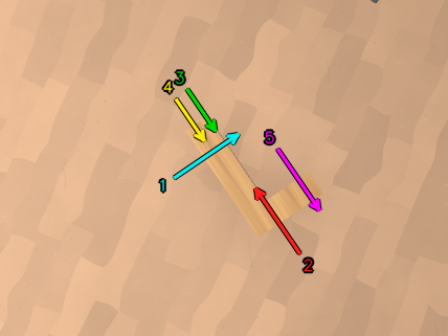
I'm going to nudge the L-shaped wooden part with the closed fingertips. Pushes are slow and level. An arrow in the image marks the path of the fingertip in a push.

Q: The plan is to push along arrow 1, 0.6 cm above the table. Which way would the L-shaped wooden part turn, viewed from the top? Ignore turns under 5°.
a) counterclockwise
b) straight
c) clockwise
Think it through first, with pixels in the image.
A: The push goes from (174, 177) to (237, 134).
In the image, it goes mostly right.
The center of mass is at (252, 183).
The push's line passes above the center of mass.
Pushing right, above the center of mass, turns it clockwise.
Answer: c
